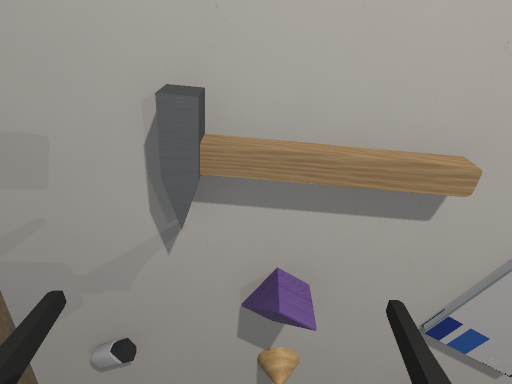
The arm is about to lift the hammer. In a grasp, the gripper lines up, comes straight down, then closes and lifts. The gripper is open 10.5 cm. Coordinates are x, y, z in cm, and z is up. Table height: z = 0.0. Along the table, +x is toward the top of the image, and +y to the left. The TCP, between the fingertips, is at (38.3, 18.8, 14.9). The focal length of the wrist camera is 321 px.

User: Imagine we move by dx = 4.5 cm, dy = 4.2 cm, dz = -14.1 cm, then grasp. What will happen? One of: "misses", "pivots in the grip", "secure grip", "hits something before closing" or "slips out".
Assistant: misses

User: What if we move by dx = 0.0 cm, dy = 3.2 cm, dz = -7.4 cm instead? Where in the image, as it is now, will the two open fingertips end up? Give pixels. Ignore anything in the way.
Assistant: (80, 185) and (279, 190)

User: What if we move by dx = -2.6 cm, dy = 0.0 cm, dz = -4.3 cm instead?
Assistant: (127, 264) and (346, 270)

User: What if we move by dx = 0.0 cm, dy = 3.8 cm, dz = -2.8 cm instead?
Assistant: (8, 240) and (268, 247)

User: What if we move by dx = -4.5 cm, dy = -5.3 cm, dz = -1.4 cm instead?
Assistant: (234, 346) and (480, 354)
